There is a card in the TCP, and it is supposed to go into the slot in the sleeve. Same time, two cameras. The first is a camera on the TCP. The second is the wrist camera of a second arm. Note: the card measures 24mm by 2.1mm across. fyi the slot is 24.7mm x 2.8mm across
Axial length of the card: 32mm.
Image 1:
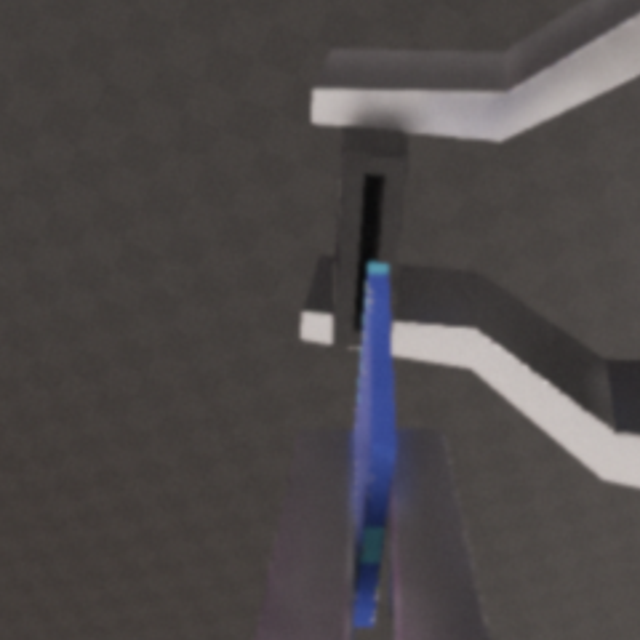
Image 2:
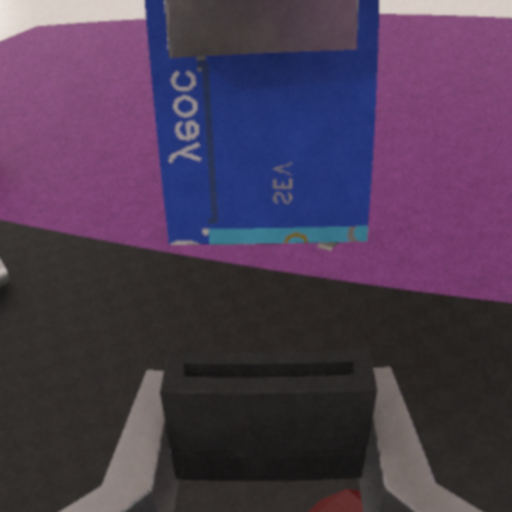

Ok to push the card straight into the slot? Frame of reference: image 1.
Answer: Yes. It's lined up and straight, so slide it straight in.

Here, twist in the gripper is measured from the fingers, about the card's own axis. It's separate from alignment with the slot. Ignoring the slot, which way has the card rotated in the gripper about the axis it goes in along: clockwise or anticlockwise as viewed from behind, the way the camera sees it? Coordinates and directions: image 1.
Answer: clockwise

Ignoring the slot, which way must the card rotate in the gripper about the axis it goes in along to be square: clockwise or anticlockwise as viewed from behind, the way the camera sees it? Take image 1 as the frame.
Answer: anticlockwise
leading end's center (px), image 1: x=370, y=351
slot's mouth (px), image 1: x=368, y=256
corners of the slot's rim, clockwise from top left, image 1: x=364, y=173, x=385, y=174, x=372, y=333, x=352, y=332
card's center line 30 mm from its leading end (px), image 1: x=372, y=530
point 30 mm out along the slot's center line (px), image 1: x=370, y=389
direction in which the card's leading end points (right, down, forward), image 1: [0.05, -0.32, 0.95]
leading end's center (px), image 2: x=267, y=240
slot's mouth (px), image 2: x=268, y=370
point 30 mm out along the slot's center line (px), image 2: x=266, y=185
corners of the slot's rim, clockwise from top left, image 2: x=183, y=363, x=353, y=361, x=355, y=374, x=181, y=376
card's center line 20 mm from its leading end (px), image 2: x=264, y=82
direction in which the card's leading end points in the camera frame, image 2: [0.05, 0.90, 0.44]
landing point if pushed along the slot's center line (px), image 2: x=269, y=370
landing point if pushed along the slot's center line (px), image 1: x=369, y=256
